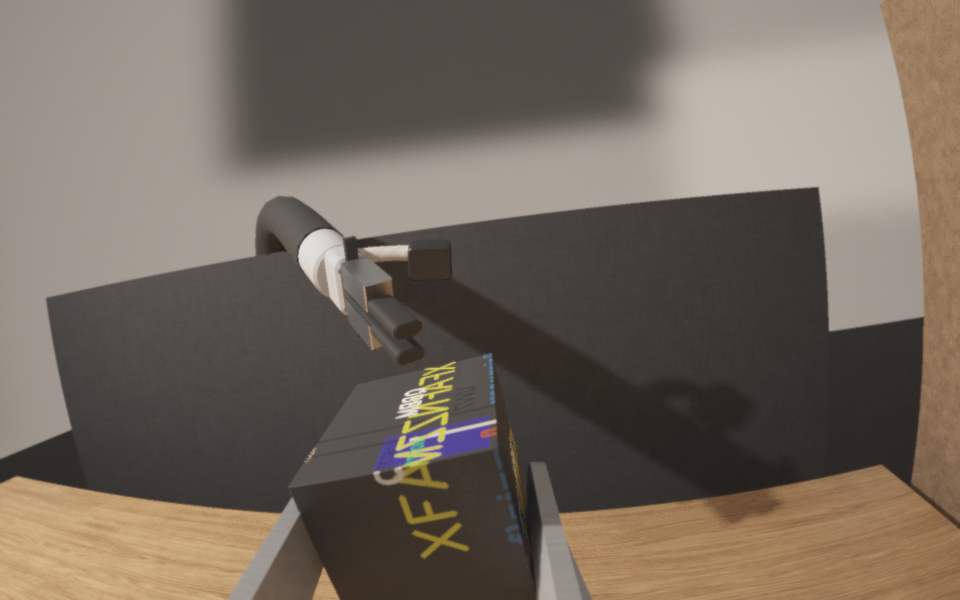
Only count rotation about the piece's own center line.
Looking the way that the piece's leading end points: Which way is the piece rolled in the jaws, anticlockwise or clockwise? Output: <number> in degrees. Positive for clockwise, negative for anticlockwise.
-14
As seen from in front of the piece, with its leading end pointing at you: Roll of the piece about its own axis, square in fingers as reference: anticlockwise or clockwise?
Clockwise
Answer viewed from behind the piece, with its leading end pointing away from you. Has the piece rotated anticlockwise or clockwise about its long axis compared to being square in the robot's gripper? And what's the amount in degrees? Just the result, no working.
14 degrees anticlockwise
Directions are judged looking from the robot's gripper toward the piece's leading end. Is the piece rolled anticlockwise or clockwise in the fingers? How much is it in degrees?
14 degrees anticlockwise
